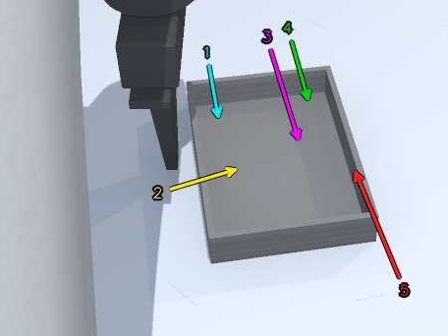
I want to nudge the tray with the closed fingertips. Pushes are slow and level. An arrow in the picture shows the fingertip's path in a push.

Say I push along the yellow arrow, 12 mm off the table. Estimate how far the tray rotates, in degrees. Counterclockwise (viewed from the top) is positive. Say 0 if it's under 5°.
0
